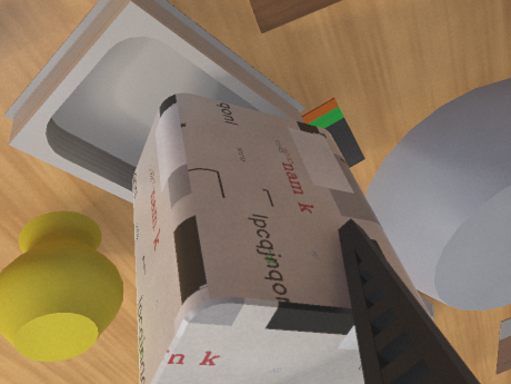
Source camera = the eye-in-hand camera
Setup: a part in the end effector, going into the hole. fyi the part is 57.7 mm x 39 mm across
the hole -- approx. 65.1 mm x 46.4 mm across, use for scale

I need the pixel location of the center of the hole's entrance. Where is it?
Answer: (173, 138)
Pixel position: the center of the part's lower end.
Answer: (235, 160)
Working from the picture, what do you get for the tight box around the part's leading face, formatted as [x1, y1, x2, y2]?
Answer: [130, 89, 335, 216]
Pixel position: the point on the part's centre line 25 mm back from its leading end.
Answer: (250, 214)
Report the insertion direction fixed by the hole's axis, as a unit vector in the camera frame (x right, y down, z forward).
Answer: [-0.28, -0.57, 0.77]
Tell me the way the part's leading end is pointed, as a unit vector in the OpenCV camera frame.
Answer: [-0.24, -0.56, 0.79]
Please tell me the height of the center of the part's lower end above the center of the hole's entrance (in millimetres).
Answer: 3 mm
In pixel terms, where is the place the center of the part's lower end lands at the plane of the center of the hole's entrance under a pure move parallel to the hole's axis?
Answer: (232, 153)
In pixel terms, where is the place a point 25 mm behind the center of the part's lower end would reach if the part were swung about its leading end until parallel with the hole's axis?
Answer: (254, 214)
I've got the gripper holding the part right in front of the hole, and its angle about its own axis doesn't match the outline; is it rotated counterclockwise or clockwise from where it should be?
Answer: It's rotated 21° counterclockwise from where it should be.
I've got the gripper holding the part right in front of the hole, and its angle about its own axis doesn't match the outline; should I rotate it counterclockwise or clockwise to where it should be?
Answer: Rotate it 21° clockwise.
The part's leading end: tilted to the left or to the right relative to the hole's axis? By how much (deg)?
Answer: right, 2°
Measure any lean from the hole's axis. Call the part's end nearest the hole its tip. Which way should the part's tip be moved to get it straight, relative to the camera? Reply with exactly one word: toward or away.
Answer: toward
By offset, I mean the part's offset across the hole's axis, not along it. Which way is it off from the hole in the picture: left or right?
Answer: Right
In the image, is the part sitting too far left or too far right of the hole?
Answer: Right
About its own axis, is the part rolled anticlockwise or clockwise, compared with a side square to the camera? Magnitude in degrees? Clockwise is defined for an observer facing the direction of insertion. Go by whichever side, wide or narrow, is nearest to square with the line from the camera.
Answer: clockwise, 35°
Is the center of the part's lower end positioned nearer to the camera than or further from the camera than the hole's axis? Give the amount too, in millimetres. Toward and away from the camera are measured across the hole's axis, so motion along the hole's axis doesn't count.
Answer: further, 12 mm
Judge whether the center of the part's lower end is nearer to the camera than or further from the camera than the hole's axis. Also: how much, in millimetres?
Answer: further, 12 mm
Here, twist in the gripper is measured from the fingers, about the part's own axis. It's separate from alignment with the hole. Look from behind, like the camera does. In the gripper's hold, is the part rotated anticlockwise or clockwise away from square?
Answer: It's rotated anticlockwise by 21 degrees.
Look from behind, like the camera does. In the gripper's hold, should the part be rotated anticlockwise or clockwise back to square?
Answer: It should be rotated clockwise by 21 degrees.
